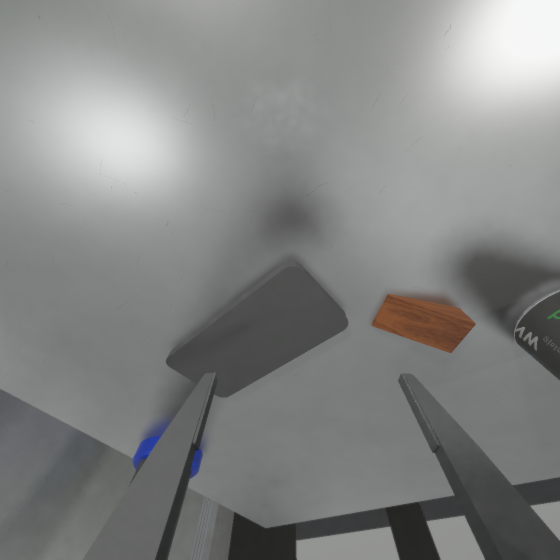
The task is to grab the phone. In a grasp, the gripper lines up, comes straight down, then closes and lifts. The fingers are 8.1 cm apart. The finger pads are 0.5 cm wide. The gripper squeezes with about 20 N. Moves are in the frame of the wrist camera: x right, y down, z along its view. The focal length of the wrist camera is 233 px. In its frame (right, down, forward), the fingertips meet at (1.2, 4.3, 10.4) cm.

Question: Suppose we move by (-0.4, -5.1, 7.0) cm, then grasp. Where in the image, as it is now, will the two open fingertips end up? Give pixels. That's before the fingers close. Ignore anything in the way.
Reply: (237, 269) and (345, 268)

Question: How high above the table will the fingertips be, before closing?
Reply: 0.7 cm

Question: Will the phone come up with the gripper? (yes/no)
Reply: no

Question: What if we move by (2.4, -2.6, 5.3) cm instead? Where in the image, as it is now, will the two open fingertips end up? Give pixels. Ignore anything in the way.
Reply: (273, 305) and (394, 305)

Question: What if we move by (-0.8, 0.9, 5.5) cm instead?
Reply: (227, 356) and (345, 357)
